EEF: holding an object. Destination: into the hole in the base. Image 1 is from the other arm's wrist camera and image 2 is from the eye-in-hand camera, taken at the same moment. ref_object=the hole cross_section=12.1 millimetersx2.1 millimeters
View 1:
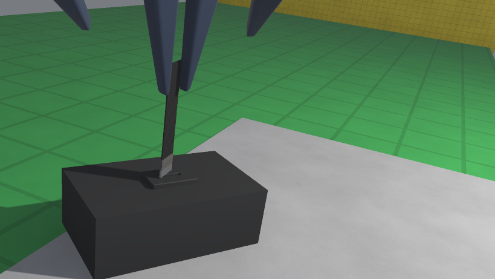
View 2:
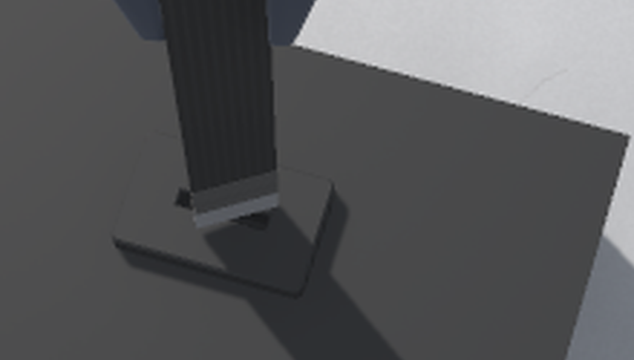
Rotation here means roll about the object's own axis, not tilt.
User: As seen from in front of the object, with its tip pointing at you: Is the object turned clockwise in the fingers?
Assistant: Yes

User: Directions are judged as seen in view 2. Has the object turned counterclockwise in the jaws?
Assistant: Yes

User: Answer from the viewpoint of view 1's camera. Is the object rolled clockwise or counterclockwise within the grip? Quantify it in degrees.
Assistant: Counterclockwise, 19°

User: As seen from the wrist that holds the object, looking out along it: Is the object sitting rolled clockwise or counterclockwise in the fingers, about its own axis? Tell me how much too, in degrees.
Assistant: Counterclockwise, 19°
